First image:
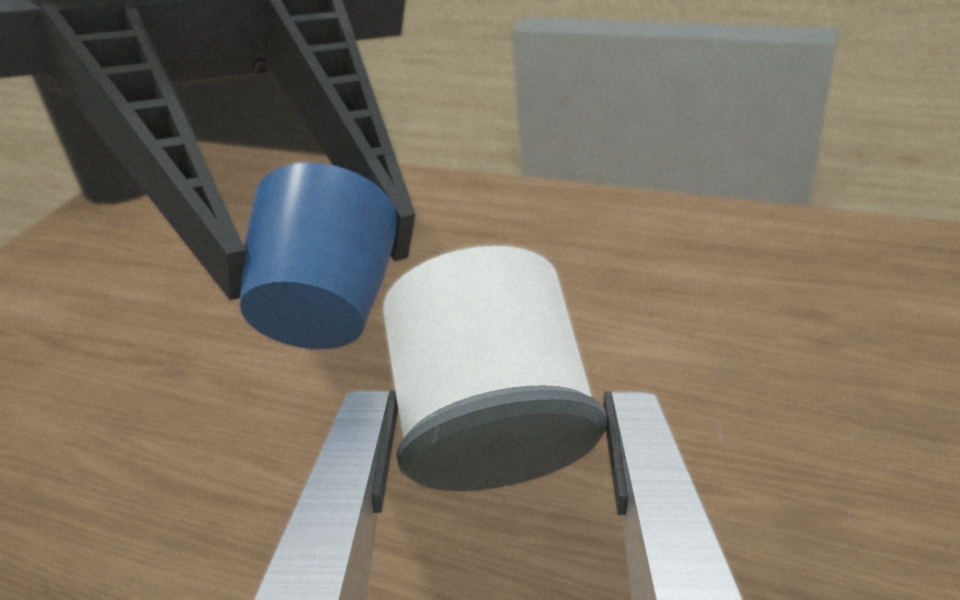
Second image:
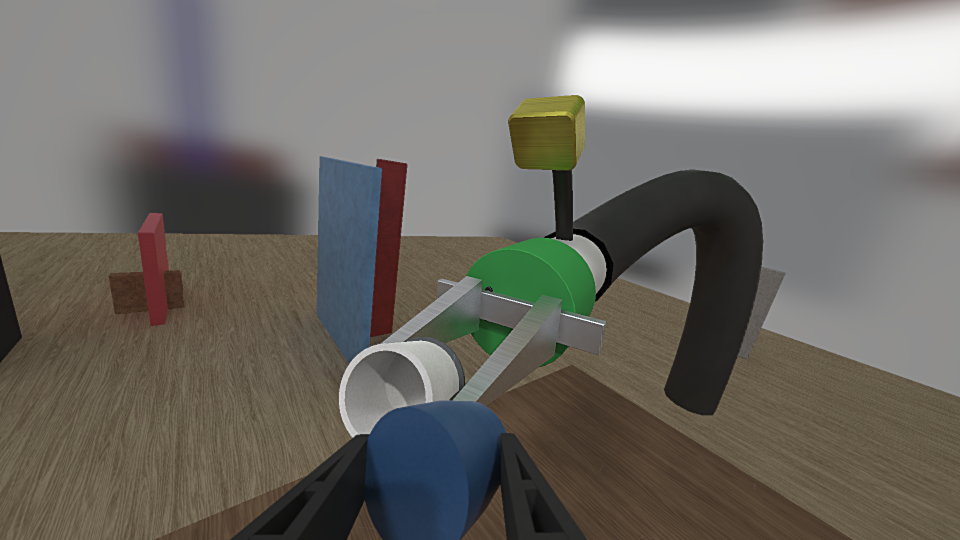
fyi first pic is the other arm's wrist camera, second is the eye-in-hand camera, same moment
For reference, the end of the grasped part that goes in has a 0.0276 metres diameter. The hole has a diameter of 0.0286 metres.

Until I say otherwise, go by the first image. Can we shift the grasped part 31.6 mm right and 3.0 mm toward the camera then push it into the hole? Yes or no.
No. Tilt the grasped part's back end 15.4 degrees left and 3.2 degrees toward the camera, pivoting on its leading end. Then make that move, and slide it straight in.
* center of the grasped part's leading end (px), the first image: (302, 317)
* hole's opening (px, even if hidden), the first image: (471, 298)
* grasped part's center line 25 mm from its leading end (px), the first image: (326, 215)
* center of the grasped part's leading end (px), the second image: (472, 445)
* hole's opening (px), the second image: (383, 396)
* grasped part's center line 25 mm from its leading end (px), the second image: (411, 479)
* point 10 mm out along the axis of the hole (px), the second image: (365, 403)
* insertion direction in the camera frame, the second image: [0.25, 0.17, 0.95]
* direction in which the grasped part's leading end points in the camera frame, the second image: [0.51, 0.16, 0.85]
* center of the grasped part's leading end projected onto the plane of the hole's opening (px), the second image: (475, 441)
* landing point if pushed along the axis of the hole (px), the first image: (303, 332)
